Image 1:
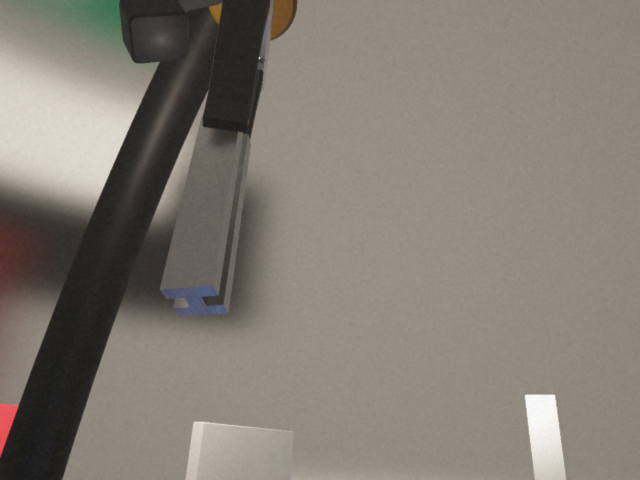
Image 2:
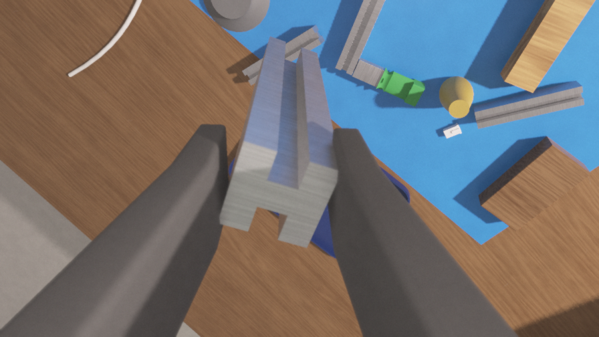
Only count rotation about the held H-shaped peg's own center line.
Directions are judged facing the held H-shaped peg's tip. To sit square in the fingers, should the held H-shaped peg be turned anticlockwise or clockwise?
Clockwise
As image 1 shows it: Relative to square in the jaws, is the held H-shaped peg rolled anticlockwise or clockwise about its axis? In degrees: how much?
17.4° anticlockwise
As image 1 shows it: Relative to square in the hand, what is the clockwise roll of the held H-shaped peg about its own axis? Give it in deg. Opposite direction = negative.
-17.4
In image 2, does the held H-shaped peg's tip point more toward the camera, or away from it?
Away
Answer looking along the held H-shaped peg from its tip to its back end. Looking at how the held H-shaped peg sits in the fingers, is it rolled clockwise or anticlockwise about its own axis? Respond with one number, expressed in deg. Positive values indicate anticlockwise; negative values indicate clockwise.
17.4
